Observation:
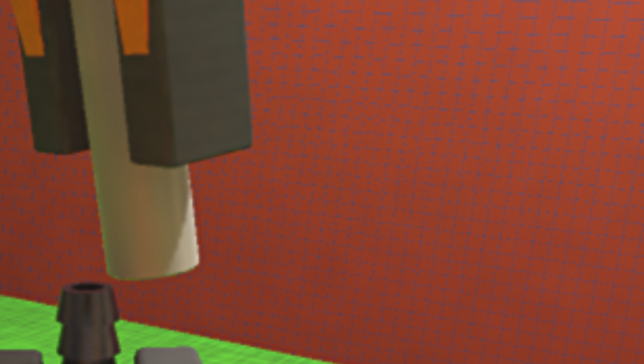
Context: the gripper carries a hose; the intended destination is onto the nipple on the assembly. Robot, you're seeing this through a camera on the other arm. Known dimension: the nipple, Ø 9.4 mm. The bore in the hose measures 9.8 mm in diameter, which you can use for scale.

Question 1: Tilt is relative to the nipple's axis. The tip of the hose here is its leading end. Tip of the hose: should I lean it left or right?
Left.
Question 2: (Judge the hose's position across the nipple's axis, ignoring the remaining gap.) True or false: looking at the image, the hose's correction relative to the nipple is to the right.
False
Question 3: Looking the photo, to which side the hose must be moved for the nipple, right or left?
Left
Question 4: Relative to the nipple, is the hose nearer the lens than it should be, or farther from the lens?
Farther
